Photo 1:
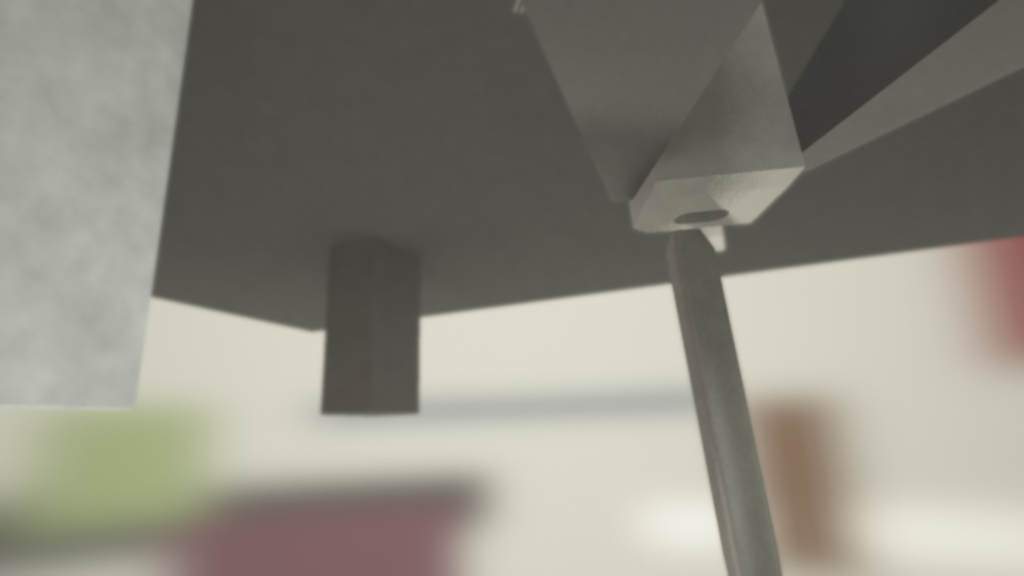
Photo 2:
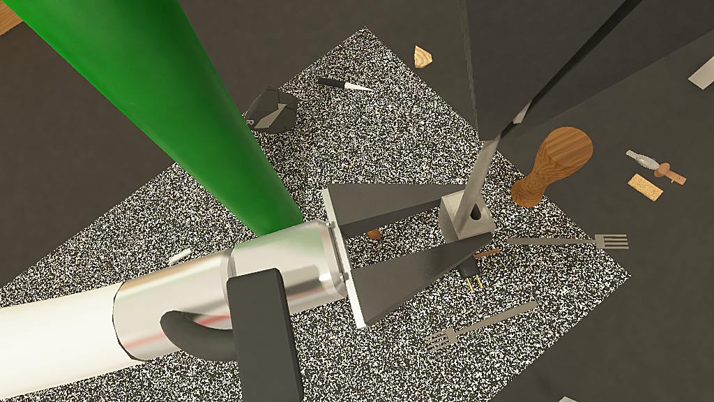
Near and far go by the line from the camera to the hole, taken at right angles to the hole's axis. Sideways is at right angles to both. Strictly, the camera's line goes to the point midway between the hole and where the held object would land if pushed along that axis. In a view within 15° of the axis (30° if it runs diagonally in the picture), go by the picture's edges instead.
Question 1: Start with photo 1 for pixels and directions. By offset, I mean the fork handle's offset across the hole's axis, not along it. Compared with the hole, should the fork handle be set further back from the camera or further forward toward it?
Further back

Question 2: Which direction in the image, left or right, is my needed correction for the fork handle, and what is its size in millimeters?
Right, 3 mm

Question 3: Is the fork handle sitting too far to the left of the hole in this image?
Yes

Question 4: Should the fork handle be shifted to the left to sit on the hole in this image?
No

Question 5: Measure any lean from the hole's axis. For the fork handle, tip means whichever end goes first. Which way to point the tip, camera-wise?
Away from the camera.

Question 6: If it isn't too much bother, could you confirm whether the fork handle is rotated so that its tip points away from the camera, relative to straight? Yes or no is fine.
No

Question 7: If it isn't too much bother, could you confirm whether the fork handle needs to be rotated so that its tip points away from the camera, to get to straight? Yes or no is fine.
Yes
